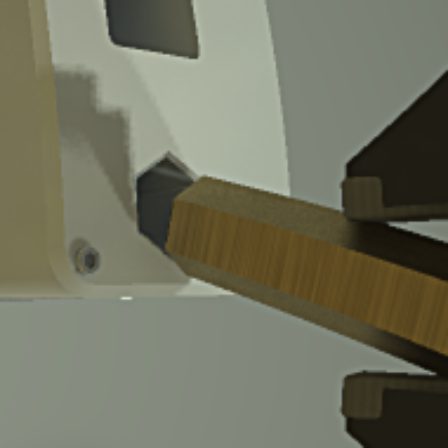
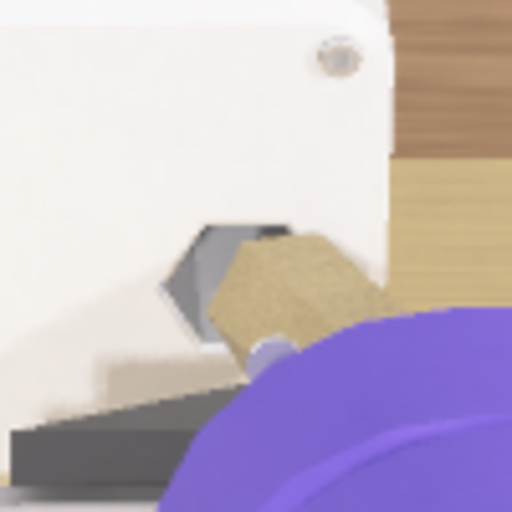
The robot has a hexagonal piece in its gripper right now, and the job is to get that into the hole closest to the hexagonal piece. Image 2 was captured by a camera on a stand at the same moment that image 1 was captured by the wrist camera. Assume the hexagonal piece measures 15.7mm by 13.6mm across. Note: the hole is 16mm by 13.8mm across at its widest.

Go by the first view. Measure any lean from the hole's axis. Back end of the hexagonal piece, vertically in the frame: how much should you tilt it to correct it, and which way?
19°, up
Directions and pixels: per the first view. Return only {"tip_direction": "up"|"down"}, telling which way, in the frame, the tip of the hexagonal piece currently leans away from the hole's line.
{"tip_direction": "up"}
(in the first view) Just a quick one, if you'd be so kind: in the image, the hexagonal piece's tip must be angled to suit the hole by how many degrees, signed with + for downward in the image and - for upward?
+19°
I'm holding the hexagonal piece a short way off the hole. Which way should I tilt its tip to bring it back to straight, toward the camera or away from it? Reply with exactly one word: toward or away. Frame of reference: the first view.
away
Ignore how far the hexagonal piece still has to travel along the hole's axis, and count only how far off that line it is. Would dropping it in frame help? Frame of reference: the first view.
No
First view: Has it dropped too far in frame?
Yes
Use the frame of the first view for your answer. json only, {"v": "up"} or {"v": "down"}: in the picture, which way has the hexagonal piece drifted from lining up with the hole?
{"v": "down"}
